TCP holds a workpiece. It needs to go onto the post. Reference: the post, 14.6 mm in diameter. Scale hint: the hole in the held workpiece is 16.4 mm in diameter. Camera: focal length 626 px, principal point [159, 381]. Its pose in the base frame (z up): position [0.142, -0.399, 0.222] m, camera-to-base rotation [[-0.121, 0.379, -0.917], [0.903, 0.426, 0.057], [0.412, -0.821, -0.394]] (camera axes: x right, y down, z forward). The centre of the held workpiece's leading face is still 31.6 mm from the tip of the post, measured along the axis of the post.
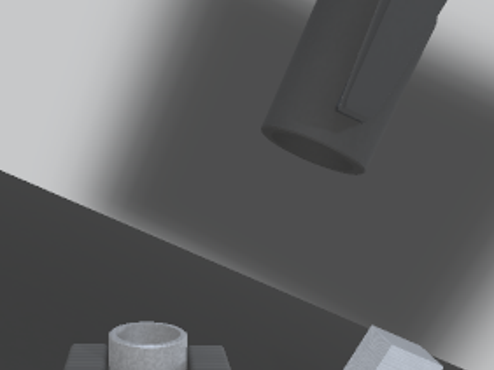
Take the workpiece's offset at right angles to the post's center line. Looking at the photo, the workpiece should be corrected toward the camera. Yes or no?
Yes
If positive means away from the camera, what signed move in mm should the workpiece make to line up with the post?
-15 mm
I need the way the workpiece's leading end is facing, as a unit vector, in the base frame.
[0.18, 0.04, -0.98]
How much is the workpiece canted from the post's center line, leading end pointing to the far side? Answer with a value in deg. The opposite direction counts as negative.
-11
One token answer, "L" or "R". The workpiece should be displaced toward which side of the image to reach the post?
L
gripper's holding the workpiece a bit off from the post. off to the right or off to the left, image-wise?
to the right
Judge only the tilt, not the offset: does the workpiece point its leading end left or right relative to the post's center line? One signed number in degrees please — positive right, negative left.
-21
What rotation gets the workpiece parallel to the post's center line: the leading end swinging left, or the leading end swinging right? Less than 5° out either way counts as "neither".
right
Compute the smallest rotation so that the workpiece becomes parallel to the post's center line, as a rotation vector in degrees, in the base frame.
[21, 10, 4]
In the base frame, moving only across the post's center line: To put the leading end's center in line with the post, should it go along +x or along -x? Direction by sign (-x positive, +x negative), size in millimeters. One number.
-15
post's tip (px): [148, 333]
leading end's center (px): [311, 152]
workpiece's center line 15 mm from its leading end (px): [349, 69]
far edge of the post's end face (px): [152, 321]
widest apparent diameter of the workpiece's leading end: 113 px
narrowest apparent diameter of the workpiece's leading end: 22 px
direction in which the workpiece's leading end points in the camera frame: [-0.39, 0.89, 0.23]
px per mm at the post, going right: 5.4
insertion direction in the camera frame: [-0.02, 0.92, 0.38]
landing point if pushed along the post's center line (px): [294, 318]
